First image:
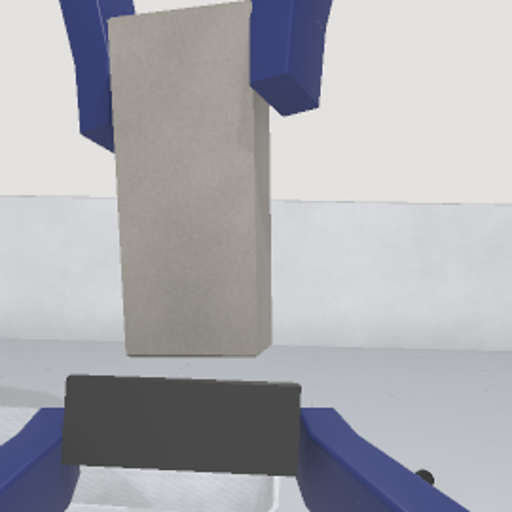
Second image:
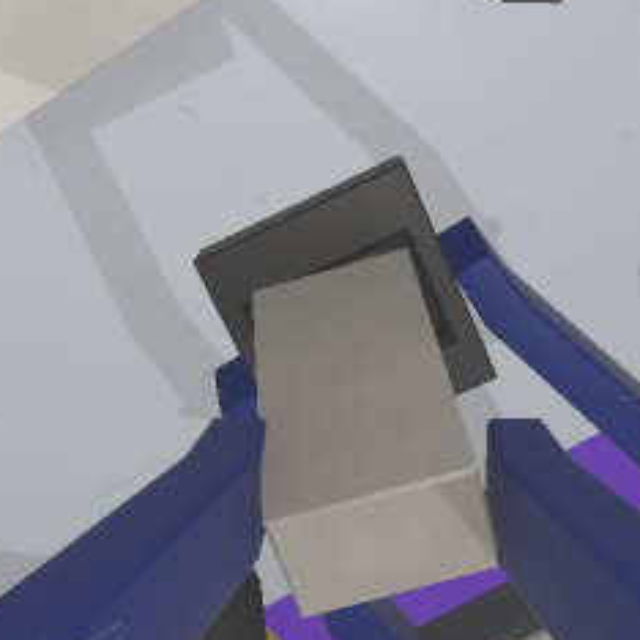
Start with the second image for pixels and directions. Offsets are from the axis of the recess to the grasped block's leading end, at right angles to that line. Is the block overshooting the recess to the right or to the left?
left
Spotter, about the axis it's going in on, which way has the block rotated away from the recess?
Clockwise
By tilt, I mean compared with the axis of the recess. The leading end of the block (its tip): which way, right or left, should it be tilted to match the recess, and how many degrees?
Right, 4°
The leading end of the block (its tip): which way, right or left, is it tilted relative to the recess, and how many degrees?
Left, 4°
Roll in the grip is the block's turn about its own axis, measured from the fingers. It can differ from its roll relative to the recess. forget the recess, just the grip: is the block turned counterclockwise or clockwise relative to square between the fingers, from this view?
counterclockwise
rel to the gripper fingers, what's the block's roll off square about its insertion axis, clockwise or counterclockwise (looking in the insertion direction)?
counterclockwise
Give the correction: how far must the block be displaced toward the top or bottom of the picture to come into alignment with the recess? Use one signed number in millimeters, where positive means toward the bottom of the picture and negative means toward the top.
+5 mm
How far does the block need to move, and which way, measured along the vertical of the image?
5 mm toward the bottom
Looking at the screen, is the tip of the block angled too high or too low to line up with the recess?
Too high
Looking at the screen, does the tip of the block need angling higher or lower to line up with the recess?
Lower
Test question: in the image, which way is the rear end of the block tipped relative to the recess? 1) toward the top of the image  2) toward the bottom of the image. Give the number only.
2
